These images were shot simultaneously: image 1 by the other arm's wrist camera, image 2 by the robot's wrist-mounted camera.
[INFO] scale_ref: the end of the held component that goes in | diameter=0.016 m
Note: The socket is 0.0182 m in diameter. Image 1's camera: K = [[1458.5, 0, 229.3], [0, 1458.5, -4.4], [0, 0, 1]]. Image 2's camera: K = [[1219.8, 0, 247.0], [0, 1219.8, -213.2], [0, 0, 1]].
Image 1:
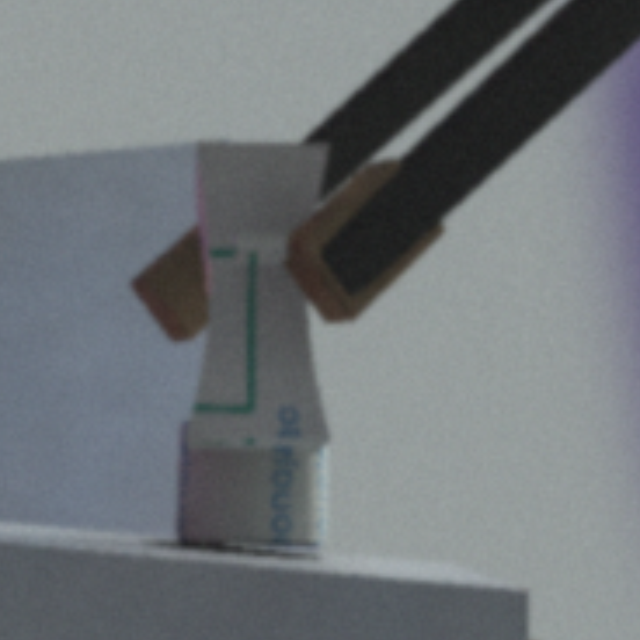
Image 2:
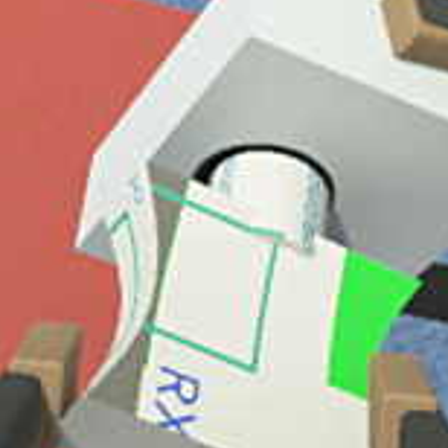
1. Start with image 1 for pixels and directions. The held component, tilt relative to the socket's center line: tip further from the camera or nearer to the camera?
Nearer
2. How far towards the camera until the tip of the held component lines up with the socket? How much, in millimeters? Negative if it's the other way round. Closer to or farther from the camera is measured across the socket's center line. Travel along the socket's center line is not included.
-0.1
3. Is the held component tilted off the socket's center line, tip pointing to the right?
Yes
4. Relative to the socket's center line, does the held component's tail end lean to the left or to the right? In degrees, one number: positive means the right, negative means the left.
-3.7
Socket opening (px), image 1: (230, 549)
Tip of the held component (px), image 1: (251, 543)
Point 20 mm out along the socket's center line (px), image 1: (246, 355)
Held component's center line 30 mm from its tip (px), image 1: (255, 260)
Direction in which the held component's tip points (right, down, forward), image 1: [-0.02, 0.93, -0.38]
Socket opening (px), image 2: (262, 190)
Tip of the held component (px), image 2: (270, 187)
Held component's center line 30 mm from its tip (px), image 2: (235, 410)
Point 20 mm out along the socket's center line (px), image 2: (253, 328)
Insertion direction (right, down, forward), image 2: [0.06, -0.58, 0.81]
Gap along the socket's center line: 0.8 mm
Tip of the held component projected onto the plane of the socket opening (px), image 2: (270, 182)
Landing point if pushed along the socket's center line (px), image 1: (250, 551)
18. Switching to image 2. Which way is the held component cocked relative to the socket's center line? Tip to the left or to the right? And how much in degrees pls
Right, 4.8 degrees
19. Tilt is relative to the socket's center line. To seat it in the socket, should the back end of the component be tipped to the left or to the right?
right
